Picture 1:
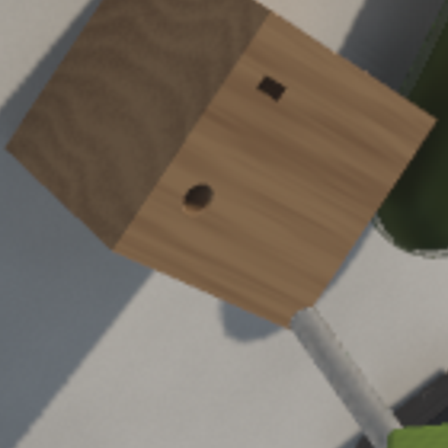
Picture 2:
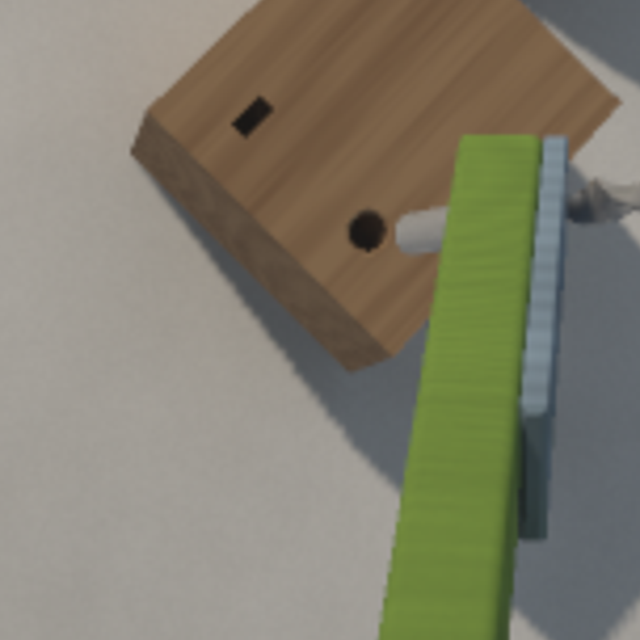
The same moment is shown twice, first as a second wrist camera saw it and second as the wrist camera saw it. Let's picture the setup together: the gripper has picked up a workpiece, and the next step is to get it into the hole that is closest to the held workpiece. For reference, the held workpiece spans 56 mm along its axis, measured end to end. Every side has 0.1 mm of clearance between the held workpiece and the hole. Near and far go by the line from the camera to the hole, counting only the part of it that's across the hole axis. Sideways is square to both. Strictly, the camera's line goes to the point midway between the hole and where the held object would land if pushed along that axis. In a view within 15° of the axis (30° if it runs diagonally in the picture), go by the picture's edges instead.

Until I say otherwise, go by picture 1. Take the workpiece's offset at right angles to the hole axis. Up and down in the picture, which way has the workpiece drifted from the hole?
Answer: Down
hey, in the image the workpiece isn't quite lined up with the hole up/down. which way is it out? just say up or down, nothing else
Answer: down
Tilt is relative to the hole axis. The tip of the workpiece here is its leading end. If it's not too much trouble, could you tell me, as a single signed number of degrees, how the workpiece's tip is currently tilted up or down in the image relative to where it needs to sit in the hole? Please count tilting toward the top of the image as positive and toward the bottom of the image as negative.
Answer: +12°
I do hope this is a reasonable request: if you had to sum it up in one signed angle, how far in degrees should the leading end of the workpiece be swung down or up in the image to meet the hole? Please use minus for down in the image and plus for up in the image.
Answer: -12°
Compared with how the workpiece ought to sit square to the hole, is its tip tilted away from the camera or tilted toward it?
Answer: Toward it
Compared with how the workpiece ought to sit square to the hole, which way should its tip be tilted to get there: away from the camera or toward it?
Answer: Away from the camera
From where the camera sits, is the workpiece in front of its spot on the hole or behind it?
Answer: in front
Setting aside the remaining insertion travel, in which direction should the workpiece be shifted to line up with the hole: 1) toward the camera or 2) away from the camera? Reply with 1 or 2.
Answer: 2
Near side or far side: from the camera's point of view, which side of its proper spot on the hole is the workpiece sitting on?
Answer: Near side
